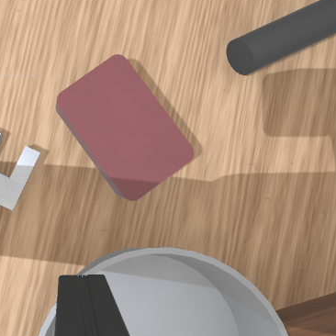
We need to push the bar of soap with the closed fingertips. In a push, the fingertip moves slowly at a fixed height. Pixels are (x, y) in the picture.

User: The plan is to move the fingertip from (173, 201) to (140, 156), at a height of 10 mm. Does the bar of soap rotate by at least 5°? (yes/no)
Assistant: no
